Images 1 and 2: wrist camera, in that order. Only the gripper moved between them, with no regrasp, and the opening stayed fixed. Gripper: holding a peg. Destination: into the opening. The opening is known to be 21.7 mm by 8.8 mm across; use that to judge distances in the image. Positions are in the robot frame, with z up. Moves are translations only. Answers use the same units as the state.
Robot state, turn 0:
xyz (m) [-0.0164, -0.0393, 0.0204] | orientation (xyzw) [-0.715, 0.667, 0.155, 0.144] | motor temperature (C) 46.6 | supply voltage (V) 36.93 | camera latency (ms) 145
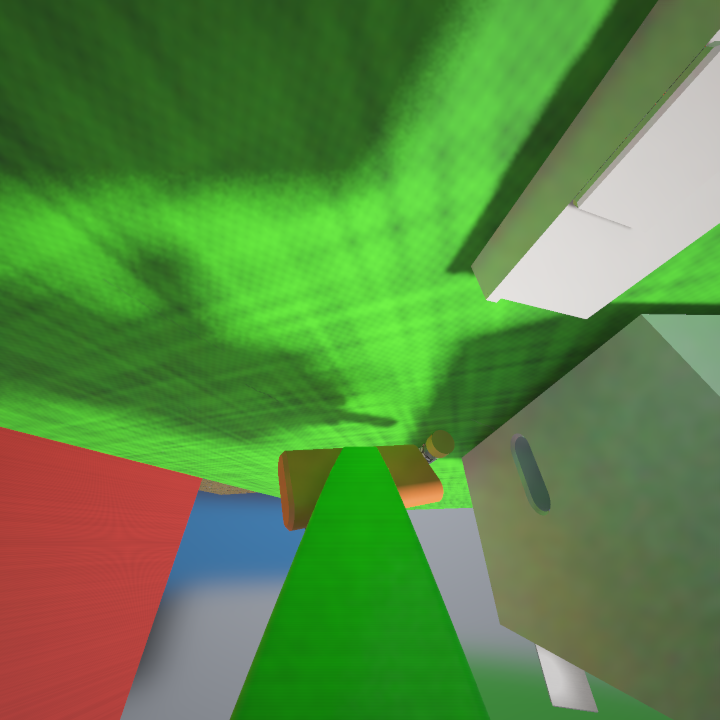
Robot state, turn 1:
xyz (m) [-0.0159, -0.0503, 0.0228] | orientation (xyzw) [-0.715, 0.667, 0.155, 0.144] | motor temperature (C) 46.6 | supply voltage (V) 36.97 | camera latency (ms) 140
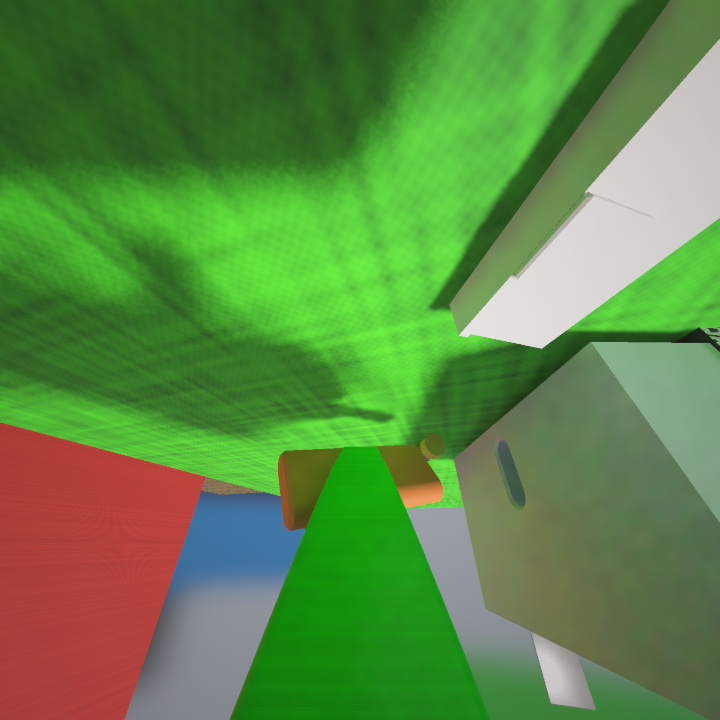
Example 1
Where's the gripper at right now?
[-0.0159, -0.0503, 0.0228]
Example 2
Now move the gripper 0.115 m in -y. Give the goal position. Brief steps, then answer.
Now at [-0.0159, -0.0503, 0.0228]
Move by [0.0000, -0.1150, 0.0000]
x: -0.0159 + 0.0000 = -0.0159
y: -0.0503 - 0.1150 = -0.1653
z: 0.0228 + 0.0000 = 0.0228
=> [-0.0159, -0.1653, 0.0228]
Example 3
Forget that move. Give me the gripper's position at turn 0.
[-0.0164, -0.0393, 0.0204]
